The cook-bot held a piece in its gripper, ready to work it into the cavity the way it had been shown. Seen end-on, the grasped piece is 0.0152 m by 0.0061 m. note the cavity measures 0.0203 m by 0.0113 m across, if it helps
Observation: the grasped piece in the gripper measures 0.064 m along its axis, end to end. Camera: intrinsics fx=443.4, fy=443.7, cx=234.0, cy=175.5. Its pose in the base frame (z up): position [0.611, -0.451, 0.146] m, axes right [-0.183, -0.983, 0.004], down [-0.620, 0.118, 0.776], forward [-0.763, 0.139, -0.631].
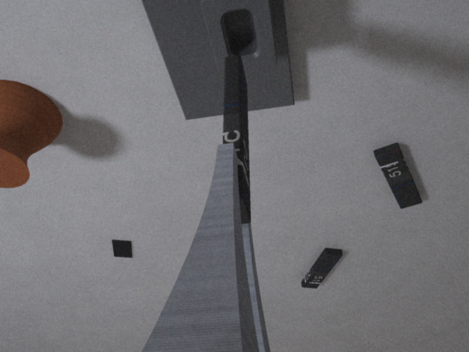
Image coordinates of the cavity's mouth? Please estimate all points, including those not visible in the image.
[241, 35]
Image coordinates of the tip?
[236, 71]
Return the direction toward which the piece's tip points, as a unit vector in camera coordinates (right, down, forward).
[0.00, -0.77, 0.64]
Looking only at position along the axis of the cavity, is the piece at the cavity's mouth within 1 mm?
no
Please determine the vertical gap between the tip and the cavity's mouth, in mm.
16.1 mm
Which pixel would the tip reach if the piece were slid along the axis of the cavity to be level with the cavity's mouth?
[235, 46]
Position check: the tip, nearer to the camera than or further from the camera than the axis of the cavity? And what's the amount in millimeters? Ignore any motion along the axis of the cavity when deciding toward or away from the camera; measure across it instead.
further, 4.9 mm
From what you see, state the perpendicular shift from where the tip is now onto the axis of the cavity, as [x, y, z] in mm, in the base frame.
[4.5, -3.0, 0.0]
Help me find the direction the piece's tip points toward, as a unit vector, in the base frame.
[-0.01, 0.00, -1.00]
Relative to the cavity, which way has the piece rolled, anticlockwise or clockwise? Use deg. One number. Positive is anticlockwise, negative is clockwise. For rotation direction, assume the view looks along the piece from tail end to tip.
0
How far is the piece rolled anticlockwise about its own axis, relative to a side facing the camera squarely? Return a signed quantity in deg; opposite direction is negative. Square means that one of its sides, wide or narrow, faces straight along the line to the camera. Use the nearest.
11
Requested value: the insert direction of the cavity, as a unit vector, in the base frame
[0.00, 0.00, -1.00]
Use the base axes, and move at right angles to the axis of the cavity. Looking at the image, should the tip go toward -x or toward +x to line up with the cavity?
+x
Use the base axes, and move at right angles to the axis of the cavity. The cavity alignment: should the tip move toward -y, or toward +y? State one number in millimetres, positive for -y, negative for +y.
3.0
